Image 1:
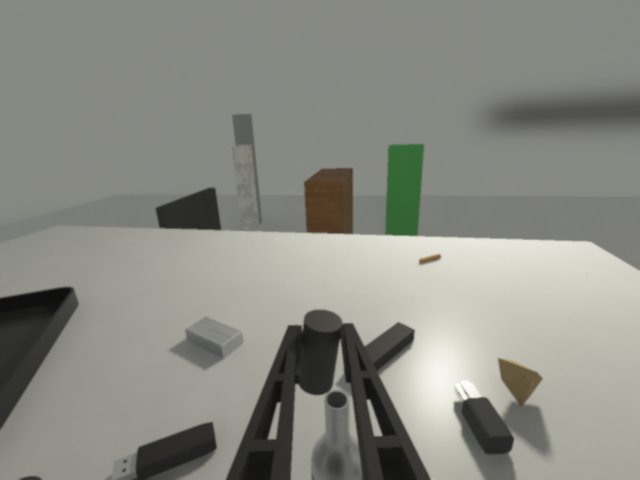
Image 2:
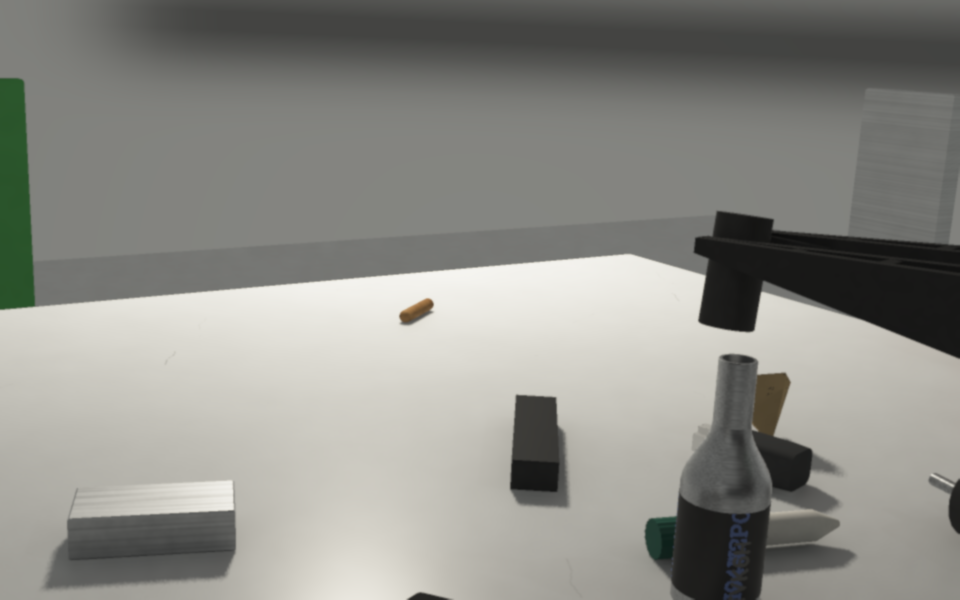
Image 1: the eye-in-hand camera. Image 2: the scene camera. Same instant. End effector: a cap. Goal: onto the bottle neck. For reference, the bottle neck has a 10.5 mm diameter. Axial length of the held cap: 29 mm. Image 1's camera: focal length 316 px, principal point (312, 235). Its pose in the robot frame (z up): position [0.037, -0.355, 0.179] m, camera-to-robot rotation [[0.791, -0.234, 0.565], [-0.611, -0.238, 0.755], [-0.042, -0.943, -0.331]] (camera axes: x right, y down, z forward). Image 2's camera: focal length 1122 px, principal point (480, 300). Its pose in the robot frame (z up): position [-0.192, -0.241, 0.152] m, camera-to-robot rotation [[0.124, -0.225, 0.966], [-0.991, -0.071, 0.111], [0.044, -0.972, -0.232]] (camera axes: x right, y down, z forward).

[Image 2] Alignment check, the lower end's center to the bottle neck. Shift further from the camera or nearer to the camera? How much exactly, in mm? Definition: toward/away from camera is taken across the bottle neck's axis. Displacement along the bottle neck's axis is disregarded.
7.6 mm further

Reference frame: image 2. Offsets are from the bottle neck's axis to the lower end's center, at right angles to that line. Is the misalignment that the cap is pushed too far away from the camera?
No

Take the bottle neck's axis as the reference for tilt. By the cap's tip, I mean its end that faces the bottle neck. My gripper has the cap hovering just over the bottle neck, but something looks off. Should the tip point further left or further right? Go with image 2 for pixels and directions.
Further right.

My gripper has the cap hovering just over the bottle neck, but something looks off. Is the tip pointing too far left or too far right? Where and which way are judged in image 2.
Too far left.

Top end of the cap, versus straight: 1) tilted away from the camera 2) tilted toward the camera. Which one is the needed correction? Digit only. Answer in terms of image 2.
2

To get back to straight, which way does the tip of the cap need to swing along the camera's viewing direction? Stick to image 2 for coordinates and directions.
Away from the camera
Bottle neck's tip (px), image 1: (336, 399)
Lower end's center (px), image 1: (315, 381)
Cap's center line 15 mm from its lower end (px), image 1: (319, 351)
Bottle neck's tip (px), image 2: (738, 358)
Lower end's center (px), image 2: (725, 326)
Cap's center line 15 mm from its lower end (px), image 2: (735, 269)
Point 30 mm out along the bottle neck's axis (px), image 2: (749, 248)
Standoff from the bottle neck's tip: 10.4 mm
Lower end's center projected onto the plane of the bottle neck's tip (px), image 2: (722, 365)
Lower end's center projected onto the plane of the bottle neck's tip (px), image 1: (316, 401)

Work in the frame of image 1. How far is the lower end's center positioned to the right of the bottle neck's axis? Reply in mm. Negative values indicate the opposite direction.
-8.6

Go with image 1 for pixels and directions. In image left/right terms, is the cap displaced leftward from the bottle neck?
Yes
